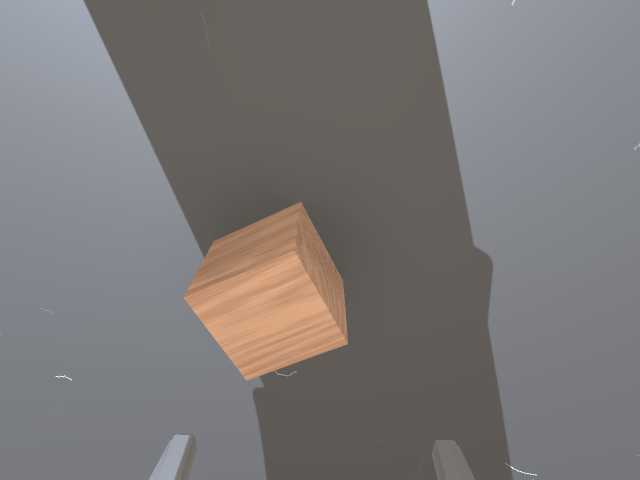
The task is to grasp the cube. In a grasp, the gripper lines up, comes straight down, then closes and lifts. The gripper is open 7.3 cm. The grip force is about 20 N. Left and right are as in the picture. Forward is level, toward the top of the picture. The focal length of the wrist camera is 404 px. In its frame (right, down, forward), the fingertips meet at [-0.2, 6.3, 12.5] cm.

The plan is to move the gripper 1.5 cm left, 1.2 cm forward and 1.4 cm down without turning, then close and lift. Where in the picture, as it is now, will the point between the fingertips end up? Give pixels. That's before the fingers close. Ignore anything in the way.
[269, 379]

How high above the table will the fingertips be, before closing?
4.4 cm

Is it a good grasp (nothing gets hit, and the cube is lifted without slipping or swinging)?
No.

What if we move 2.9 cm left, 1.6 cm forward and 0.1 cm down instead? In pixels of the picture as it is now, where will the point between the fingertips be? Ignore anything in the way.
[217, 404]

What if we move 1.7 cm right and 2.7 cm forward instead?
[376, 380]
